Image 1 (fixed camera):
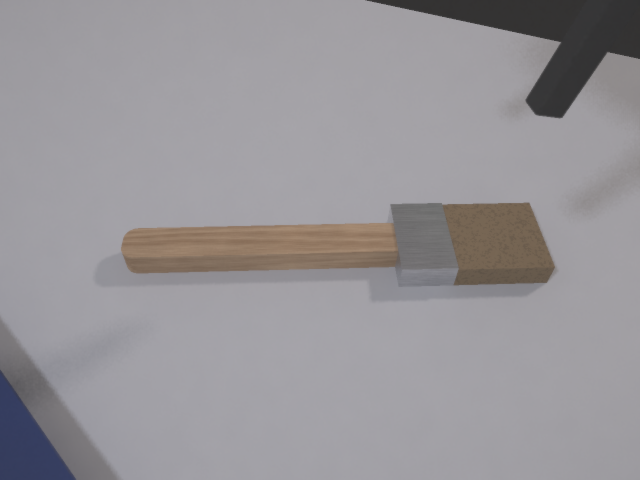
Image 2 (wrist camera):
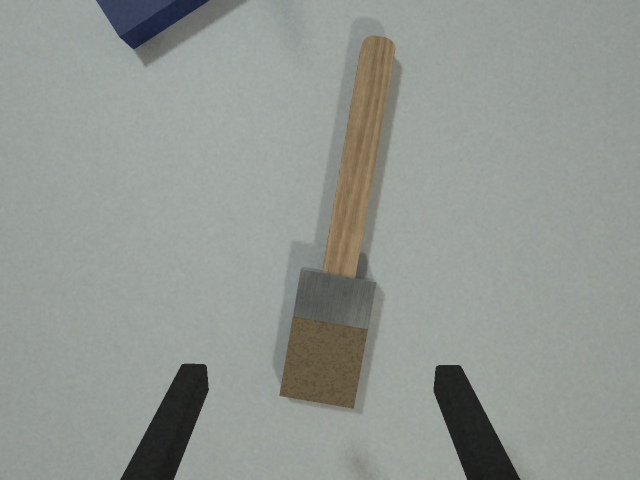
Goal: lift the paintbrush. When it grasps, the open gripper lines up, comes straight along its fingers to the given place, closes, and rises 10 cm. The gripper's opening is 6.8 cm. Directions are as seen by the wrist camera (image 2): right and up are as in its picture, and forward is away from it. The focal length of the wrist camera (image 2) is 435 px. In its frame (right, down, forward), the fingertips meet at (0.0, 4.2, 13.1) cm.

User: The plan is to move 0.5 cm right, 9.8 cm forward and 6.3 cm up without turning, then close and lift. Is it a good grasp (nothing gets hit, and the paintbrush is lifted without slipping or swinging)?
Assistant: No
